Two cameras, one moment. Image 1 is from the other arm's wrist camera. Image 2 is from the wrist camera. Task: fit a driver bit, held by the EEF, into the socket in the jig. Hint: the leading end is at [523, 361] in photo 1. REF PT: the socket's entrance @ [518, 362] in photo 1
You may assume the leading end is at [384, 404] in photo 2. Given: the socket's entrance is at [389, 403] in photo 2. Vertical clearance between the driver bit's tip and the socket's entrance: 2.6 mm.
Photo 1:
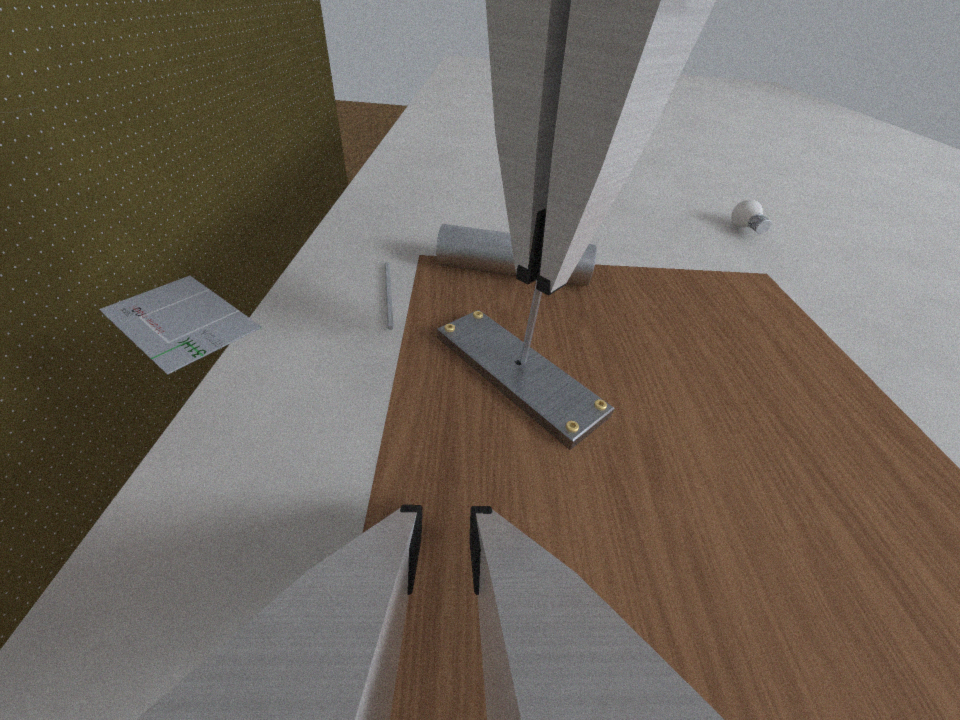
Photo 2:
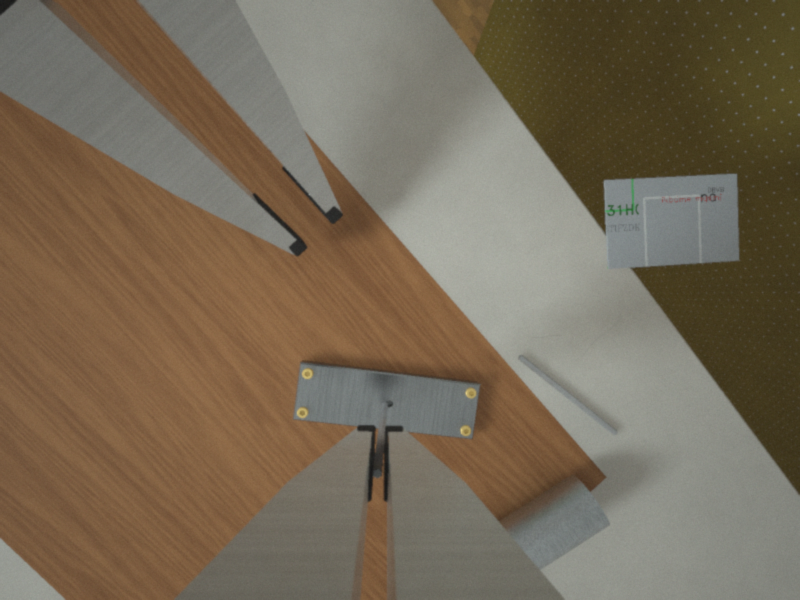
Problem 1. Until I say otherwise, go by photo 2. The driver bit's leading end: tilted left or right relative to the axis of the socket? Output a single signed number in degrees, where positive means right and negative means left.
2
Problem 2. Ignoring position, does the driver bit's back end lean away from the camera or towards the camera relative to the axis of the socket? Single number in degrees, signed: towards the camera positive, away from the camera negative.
1
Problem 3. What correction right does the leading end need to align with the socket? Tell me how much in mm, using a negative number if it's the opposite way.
2.8
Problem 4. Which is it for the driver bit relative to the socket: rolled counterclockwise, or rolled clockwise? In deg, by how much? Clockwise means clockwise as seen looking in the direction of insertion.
Unclear from this view: probably between 26° clockwise and 11° counterclockwise. I'd look again from closer, or from another side.
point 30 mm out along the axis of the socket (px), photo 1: [526, 319]
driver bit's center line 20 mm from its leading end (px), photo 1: [529, 334]
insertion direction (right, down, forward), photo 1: [-0.06, 0.72, 0.69]
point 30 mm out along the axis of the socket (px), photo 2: [390, 422]
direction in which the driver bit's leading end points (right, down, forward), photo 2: [-0.03, -0.03, 1.00]
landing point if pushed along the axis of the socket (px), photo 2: [384, 403]
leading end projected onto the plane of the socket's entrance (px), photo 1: [522, 365]
